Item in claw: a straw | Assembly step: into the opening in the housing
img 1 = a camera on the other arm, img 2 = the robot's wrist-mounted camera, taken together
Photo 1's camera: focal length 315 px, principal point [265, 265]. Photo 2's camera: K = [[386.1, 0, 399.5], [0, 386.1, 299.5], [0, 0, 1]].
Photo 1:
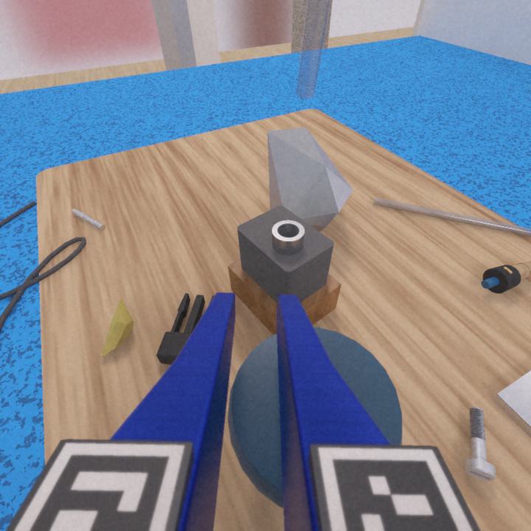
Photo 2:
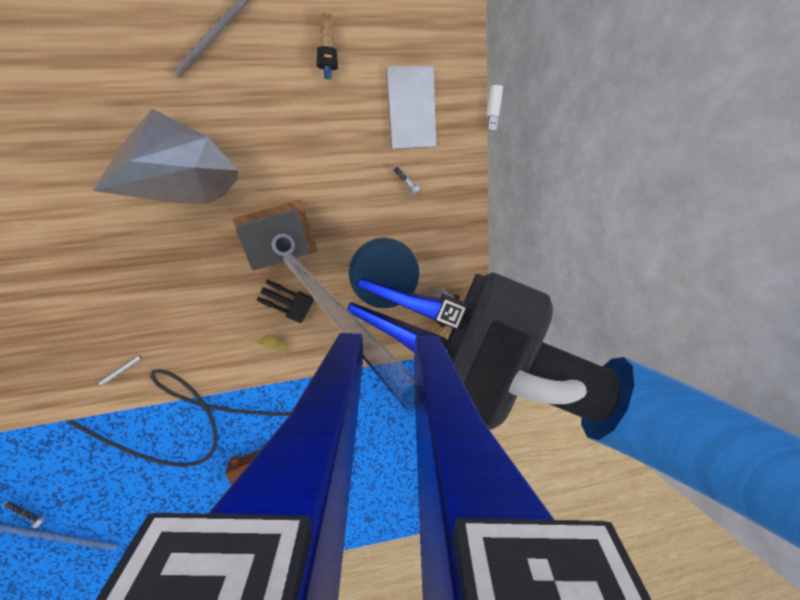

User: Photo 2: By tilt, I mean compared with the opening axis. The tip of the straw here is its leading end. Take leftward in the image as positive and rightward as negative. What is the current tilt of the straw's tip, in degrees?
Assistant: 11°
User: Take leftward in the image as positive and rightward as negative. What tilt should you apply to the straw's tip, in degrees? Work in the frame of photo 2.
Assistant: -11°
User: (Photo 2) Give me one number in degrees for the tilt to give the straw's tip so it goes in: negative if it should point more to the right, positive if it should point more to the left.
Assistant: -11°
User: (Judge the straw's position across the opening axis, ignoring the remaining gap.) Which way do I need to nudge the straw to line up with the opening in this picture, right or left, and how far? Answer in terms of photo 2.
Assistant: Left, 6.5 mm
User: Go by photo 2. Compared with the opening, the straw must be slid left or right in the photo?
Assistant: Left
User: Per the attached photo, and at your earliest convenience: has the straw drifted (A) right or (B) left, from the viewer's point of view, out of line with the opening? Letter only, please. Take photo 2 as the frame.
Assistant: A
